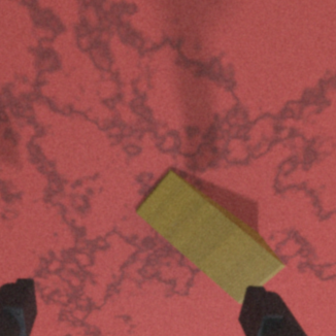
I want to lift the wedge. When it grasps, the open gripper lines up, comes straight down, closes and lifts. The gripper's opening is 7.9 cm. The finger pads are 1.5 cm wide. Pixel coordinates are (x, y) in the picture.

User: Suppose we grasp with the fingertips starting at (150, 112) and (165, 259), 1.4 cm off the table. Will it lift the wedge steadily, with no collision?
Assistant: No
